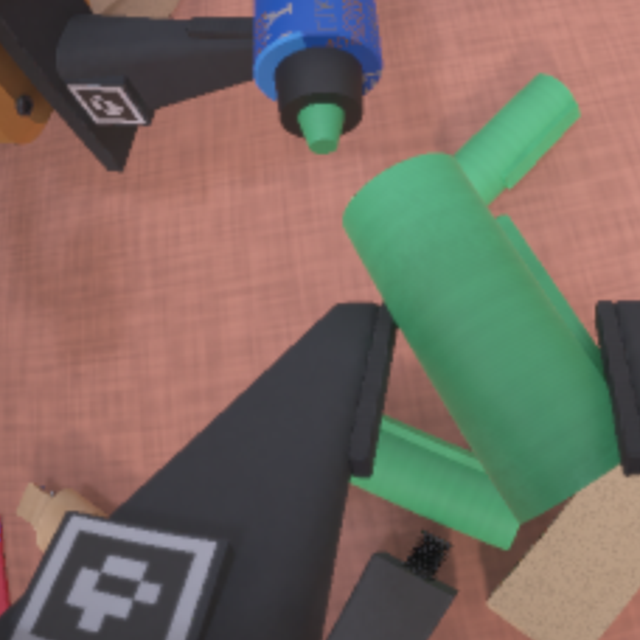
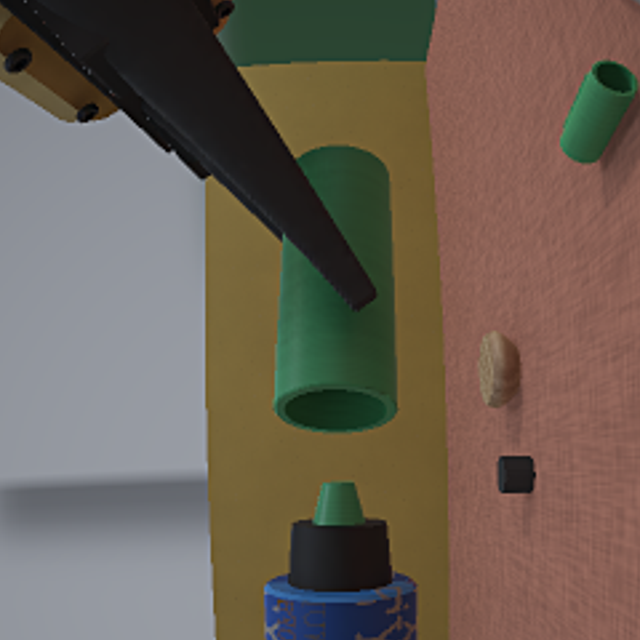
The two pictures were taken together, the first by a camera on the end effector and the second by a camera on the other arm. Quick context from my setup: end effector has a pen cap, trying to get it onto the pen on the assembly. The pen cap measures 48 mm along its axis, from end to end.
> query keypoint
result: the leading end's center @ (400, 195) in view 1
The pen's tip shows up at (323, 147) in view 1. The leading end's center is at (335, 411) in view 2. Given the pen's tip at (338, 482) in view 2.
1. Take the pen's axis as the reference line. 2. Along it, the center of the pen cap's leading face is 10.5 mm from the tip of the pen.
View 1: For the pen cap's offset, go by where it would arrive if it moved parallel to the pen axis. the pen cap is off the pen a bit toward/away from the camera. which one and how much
toward, 1.4 mm

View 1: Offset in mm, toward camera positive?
1.4 mm

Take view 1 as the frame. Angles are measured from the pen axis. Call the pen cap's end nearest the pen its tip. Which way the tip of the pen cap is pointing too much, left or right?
It points too much to the left.

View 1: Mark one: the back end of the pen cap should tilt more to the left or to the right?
left

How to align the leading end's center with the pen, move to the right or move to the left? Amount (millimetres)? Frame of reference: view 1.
10.7 mm left

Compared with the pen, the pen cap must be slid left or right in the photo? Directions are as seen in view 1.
Left
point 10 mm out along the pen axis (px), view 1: (328, 204)
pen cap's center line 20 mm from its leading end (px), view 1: (470, 309)
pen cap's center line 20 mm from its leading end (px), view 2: (337, 302)
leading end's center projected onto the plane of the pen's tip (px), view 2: (337, 478)
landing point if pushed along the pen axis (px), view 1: (392, 134)
